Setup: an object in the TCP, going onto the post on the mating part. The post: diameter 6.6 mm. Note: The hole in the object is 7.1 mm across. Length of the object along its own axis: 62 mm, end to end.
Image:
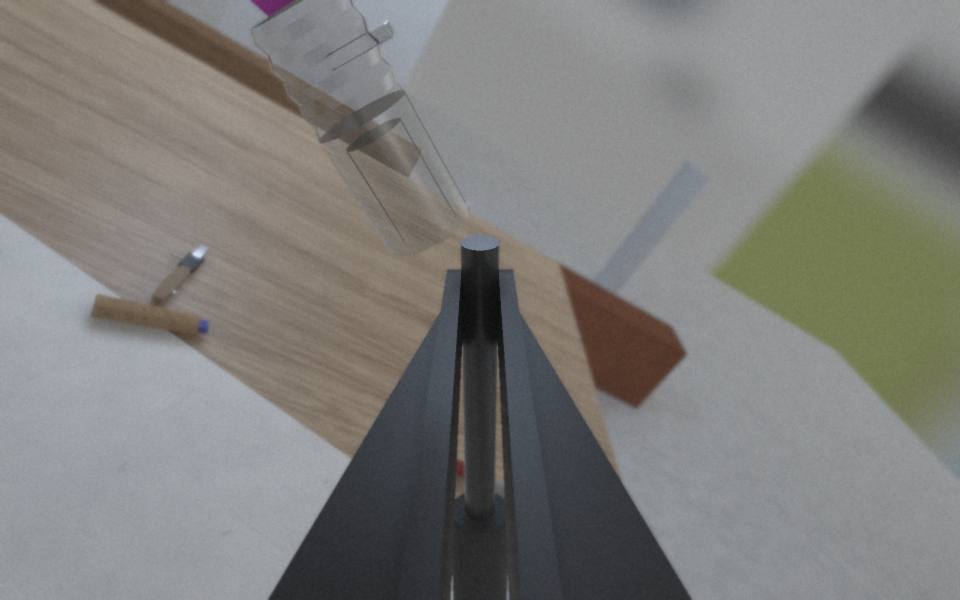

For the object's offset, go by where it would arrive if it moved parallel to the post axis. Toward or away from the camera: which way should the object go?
Away from the camera
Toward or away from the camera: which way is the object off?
Toward the camera
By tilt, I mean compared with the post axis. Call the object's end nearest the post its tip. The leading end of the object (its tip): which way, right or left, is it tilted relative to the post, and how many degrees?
Right, 27°
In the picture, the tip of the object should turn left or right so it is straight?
left
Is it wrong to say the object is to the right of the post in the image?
Yes
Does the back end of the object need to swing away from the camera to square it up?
Yes
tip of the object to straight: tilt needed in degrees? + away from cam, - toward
-3°
